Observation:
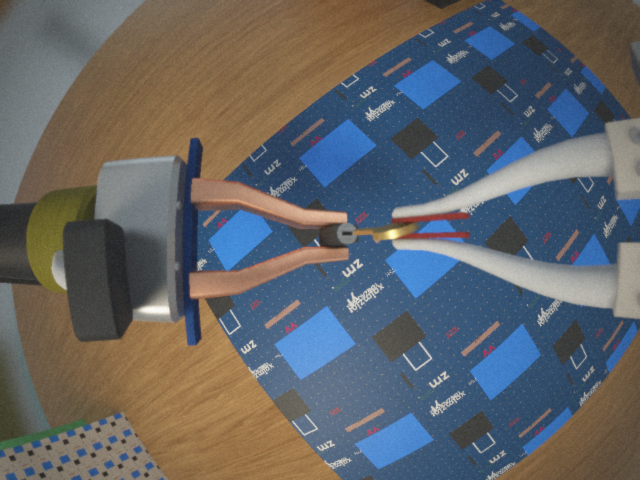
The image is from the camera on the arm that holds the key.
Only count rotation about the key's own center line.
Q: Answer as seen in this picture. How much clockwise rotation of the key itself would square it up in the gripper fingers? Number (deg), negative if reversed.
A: 18
